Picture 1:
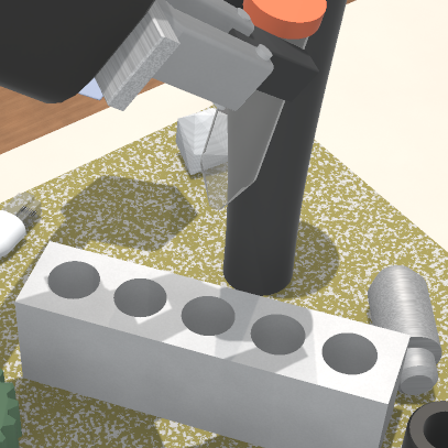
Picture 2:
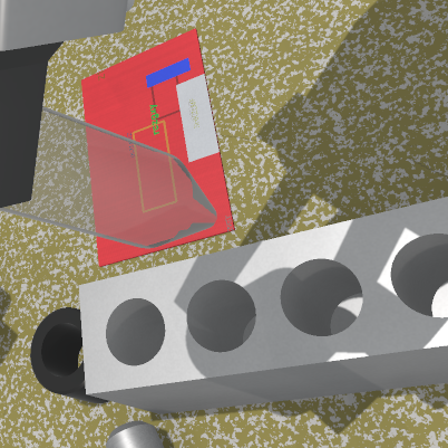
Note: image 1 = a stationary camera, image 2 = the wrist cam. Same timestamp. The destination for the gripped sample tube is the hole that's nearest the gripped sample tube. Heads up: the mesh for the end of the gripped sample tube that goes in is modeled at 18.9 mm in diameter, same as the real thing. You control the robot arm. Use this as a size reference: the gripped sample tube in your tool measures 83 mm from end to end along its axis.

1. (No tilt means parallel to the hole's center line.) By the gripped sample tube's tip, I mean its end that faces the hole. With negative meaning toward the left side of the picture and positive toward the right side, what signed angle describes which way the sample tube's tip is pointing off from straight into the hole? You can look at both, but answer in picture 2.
+11°
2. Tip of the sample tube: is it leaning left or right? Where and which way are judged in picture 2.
Right.
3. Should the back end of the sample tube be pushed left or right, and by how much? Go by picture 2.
Right, 11°
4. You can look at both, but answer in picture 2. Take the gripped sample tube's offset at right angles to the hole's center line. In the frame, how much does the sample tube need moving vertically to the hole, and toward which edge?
3.2 mm, toward the bottom edge
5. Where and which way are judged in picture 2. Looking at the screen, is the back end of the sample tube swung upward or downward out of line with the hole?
downward
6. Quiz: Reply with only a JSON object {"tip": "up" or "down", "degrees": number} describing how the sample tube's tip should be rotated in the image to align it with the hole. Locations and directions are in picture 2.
{"tip": "down", "degrees": 3}
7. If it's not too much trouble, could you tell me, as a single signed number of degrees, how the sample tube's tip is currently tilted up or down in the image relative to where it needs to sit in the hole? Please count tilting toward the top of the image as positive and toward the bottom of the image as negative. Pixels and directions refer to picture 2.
+3°
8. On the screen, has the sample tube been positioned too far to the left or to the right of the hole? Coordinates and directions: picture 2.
It has been positioned too far to the left.
